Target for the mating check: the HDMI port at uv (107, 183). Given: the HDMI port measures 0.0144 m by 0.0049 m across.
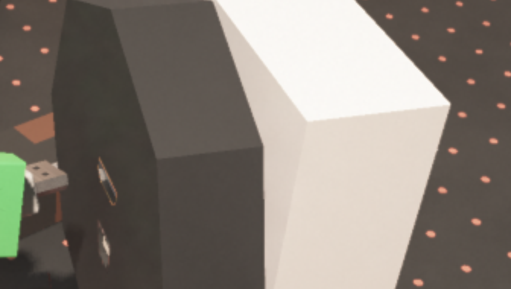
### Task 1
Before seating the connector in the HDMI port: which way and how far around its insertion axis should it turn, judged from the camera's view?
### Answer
clockwise 19°
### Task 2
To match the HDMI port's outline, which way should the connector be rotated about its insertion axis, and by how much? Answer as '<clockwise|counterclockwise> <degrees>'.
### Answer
clockwise 19
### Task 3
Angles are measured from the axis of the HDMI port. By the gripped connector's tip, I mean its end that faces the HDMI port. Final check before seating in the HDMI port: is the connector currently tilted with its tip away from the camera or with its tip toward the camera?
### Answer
It is tilted with its tip 6° away from the camera.
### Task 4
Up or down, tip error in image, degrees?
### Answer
Up 8°
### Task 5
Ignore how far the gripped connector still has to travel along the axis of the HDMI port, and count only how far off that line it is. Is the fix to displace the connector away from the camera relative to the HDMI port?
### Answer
No
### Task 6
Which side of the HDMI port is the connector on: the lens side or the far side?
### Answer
the far side
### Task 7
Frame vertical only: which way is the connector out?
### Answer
Toward the top
